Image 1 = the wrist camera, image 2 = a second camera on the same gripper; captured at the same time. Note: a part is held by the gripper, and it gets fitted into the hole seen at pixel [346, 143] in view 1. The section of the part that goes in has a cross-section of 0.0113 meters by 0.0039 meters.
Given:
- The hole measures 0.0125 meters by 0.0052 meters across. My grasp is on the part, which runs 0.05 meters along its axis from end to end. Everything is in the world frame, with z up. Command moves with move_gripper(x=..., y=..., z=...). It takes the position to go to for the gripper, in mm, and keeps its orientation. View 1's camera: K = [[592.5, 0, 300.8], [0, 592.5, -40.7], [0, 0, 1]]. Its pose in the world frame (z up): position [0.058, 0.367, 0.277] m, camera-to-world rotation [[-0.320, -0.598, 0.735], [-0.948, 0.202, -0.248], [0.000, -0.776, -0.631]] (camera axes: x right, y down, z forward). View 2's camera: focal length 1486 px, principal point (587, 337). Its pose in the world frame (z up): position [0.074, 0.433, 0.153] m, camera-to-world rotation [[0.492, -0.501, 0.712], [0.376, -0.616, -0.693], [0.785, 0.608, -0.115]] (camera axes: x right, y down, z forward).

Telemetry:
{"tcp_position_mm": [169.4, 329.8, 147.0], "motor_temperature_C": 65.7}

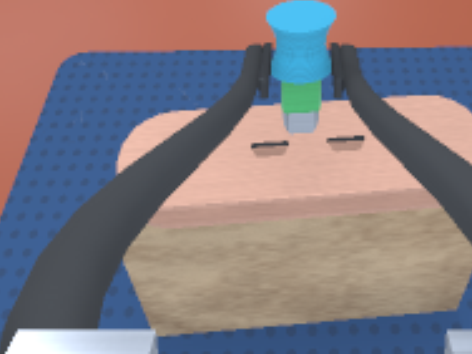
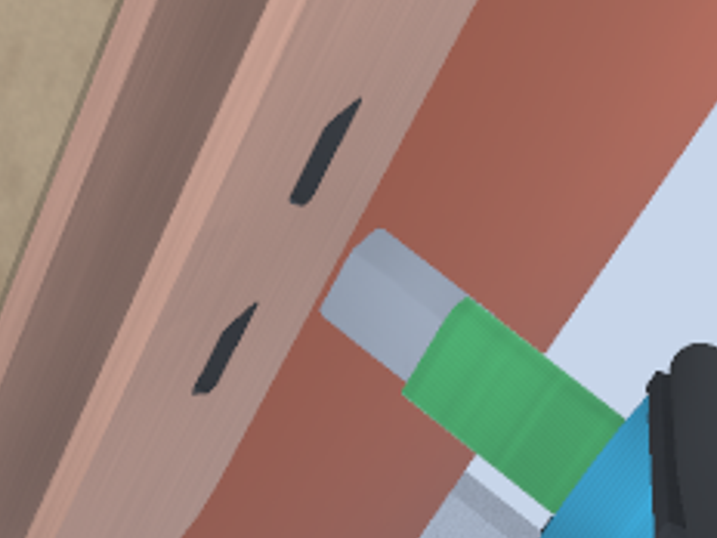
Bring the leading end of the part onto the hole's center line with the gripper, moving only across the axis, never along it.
move_gripper(x=163.3, y=316.4, z=147.0)
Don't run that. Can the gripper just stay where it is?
move_gripper(x=169.4, y=329.8, z=147.0)
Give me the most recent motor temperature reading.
65.7 C
